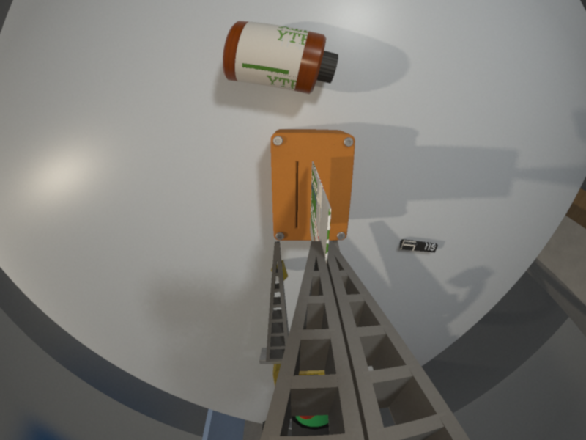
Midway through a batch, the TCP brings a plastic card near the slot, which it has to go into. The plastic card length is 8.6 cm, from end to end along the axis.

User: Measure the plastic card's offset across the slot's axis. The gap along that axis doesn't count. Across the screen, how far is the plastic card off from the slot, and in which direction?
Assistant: 10.8 mm to the right
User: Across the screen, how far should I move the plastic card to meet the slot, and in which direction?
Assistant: 10.8 mm to the left
